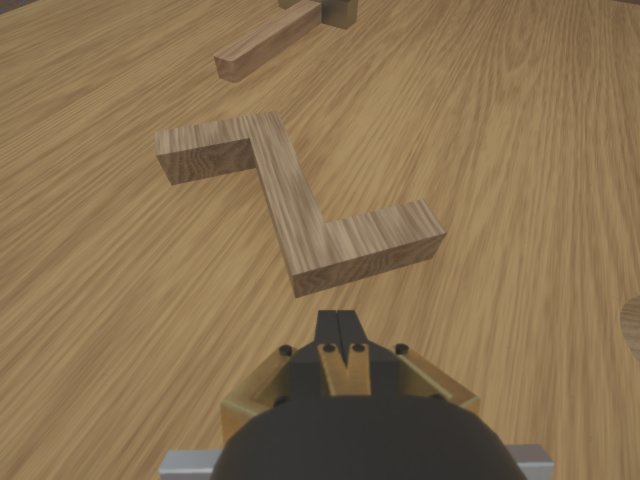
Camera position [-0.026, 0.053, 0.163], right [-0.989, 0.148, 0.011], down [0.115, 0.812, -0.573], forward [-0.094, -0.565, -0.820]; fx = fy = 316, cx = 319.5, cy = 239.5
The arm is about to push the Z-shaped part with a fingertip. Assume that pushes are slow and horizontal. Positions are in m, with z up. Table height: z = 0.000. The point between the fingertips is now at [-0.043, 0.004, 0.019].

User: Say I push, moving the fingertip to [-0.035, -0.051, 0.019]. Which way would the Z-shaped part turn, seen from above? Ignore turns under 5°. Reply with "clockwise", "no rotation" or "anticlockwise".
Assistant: no rotation

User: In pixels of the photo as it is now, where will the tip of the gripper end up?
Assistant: [304, 235]

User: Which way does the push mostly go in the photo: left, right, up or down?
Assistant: up

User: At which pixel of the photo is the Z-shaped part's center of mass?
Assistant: [285, 191]

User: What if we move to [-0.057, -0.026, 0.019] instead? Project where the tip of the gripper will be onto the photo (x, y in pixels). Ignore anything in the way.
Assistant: [351, 268]

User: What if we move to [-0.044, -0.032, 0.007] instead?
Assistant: [324, 273]

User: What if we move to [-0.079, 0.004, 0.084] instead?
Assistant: [461, 239]

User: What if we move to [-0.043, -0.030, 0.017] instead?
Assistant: [324, 267]

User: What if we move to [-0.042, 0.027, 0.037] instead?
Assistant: [348, 371]
